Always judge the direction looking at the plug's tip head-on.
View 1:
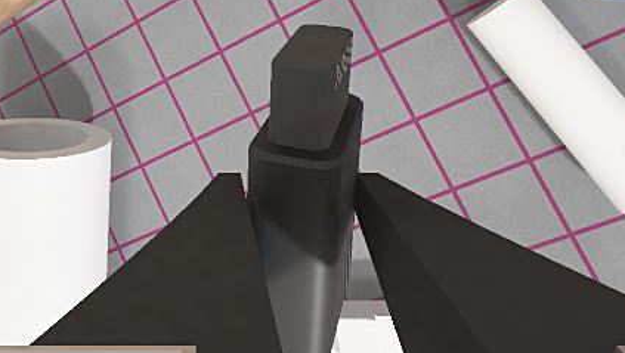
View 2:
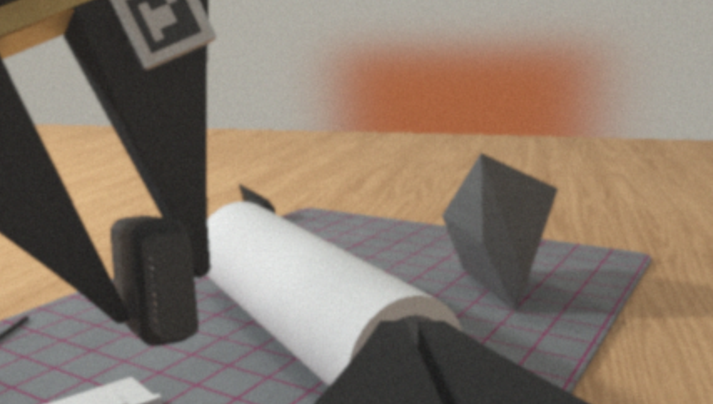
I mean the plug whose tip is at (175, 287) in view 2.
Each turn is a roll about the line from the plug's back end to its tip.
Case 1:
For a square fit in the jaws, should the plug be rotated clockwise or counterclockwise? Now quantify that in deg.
21.6 degrees counterclockwise

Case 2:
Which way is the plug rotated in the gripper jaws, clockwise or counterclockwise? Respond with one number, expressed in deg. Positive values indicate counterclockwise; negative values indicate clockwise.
-21.6
